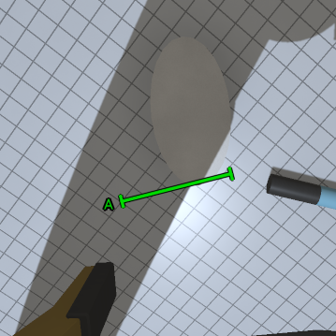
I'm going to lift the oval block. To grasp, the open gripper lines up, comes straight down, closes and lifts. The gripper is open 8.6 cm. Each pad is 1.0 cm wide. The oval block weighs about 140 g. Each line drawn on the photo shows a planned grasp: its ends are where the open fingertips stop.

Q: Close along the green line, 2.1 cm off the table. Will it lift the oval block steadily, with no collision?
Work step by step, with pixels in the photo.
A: Open fingertips: (121, 201) and (230, 173)
Way in: clear.
The fingers overlap it by 1.4 cm from their tips.
They only catch its edge, so the first finger pushes it aside.
Answer: No.
